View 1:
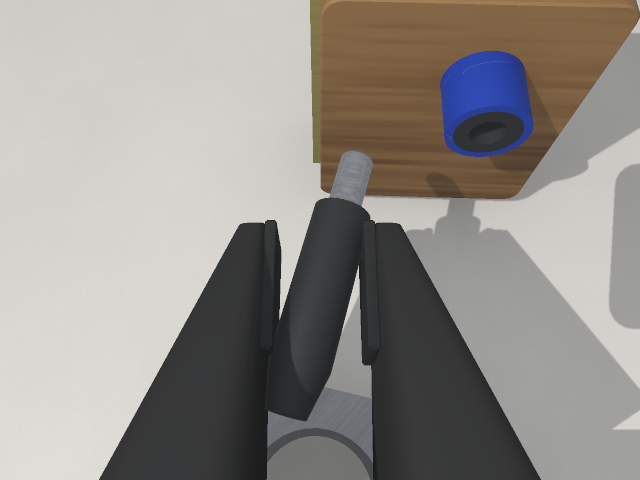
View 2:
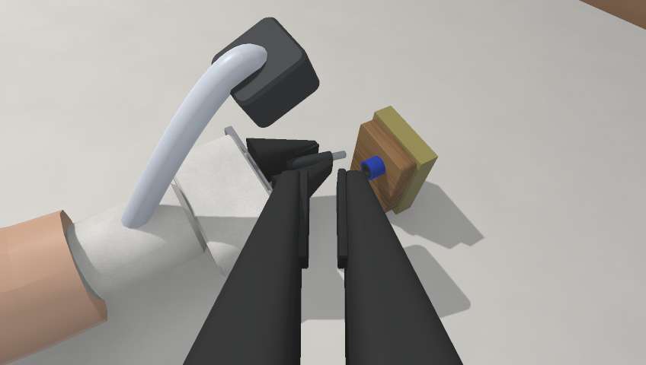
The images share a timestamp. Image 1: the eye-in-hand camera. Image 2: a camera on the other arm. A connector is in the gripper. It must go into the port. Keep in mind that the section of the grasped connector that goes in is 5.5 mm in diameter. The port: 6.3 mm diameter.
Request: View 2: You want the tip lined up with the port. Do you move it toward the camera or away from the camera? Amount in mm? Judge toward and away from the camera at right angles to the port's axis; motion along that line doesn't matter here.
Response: Toward, 13.4 mm

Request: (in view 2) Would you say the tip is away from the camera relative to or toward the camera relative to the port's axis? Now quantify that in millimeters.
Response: Away, 13.4 mm

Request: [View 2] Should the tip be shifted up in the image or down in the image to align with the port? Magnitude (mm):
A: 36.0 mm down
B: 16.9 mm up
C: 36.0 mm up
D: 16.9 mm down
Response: D

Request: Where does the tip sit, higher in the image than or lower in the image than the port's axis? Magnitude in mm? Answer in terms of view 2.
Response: Higher, 16.9 mm

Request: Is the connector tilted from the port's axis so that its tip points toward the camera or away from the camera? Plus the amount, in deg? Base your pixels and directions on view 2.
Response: Toward, 7.0°
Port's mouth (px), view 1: (488, 133)
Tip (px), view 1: (358, 156)
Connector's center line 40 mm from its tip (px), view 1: (292, 391)
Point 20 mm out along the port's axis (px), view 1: (501, 243)
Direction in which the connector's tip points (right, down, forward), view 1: [0.26, -0.88, 0.39]
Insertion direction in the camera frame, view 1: [0.03, -0.91, 0.41]
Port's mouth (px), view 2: (366, 170)
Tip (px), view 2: (345, 154)
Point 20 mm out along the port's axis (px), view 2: (342, 182)
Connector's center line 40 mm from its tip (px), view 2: (291, 165)
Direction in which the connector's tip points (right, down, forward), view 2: [0.95, -0.21, 0.22]
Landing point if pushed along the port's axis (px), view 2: (349, 152)
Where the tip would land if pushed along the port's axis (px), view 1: (358, 141)

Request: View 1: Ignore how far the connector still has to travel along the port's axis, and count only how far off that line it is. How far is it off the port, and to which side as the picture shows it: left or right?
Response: 21.6 mm to the left

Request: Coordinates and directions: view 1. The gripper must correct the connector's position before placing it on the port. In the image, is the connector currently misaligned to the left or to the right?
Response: To the left
